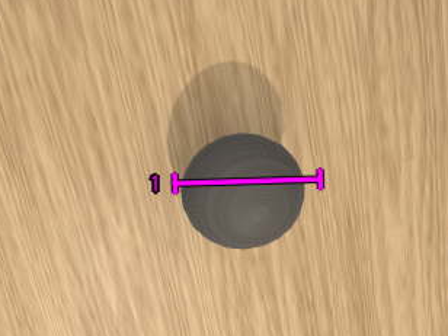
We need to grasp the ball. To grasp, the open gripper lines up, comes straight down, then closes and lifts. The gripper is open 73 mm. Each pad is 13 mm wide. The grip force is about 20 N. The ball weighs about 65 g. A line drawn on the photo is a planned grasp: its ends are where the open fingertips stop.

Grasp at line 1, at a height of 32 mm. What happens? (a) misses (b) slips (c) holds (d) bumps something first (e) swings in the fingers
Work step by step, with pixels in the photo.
Open fingertips: [175, 183] and [320, 179]
Way in: clear.
The fingers overlap it by 27 mm from their tips.
Width at the pads: 56 mm
Once gripped, the pads press on it about 15° from head-on.
Weight: about 65 g
Center of mass: [240, 191], 6 mm horizontally from the middle of where it's gripped
The pads can hold that.
Answer: c
